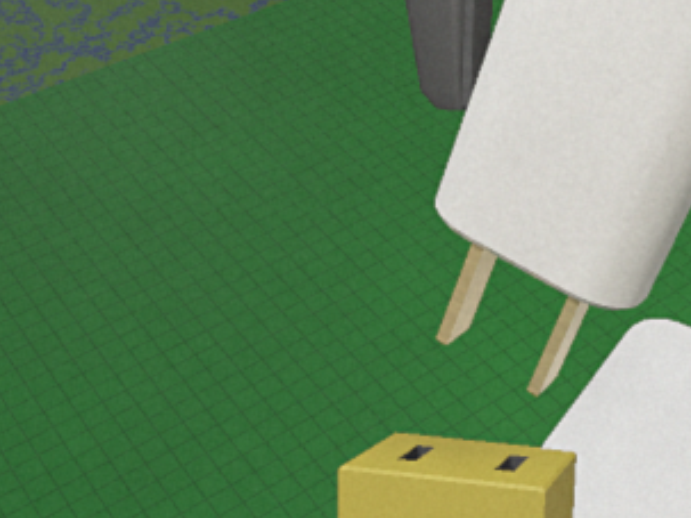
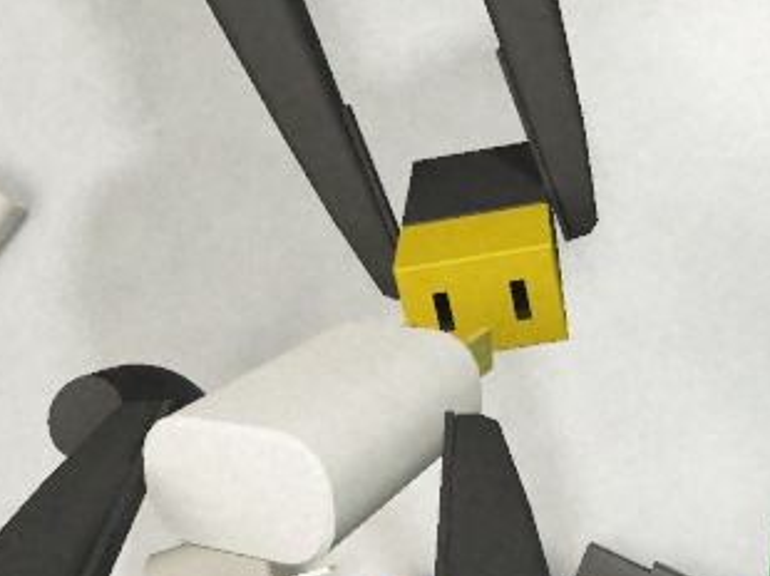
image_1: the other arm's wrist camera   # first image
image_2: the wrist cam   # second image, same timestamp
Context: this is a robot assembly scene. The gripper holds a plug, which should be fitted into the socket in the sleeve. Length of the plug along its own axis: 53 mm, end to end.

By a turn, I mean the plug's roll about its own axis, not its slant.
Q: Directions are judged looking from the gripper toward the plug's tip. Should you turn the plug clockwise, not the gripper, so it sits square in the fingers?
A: Yes

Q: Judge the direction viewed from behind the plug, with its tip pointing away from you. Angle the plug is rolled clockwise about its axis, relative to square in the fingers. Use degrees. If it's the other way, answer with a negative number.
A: -6.4

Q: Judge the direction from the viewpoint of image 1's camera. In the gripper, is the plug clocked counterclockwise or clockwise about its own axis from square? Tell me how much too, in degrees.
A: Counterclockwise, 6.4°

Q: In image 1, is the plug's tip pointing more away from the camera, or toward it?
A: Away
